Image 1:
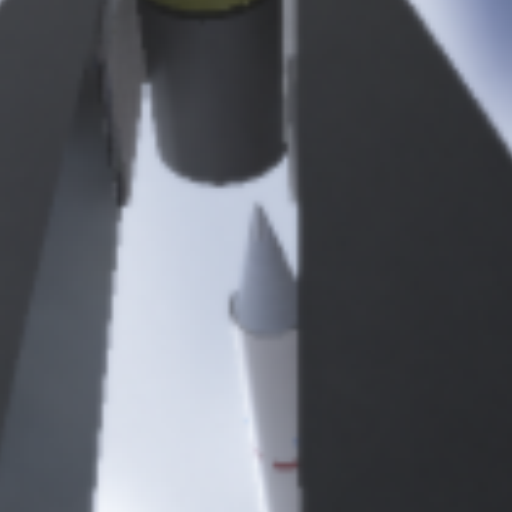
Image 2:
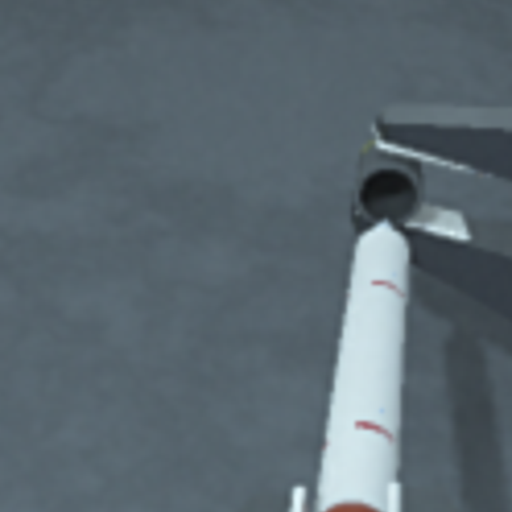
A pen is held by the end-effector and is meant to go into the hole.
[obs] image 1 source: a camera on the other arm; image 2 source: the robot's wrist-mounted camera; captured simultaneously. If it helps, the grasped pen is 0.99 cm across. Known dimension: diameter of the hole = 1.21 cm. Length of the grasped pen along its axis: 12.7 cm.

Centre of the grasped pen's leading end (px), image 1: (257, 206)
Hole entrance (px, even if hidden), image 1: (224, 139)
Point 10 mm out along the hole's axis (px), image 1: (231, 204)
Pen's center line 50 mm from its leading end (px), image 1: (289, 454)
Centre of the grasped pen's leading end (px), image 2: (385, 223)
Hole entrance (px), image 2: (388, 195)
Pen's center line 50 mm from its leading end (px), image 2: (374, 319)
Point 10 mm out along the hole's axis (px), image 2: (387, 209)
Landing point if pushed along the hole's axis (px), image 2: (386, 209)
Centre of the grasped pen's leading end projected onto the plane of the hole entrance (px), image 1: (252, 141)
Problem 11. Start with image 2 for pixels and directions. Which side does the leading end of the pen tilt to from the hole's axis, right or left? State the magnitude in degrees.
Right, 1°
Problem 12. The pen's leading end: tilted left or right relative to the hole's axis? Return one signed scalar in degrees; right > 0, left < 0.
+1
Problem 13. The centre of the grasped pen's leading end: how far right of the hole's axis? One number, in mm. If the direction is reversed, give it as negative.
-0.3
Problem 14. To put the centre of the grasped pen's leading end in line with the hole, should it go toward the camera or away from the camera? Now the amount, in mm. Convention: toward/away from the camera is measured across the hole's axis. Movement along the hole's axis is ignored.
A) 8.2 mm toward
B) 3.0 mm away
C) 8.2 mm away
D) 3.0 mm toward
D
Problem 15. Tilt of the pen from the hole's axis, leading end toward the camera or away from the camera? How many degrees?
Toward, 1°
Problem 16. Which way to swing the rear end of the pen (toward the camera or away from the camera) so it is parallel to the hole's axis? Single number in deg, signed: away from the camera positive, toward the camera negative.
-1
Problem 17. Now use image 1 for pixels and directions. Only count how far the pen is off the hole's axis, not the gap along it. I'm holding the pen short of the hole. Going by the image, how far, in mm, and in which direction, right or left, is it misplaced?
2.9 mm, right
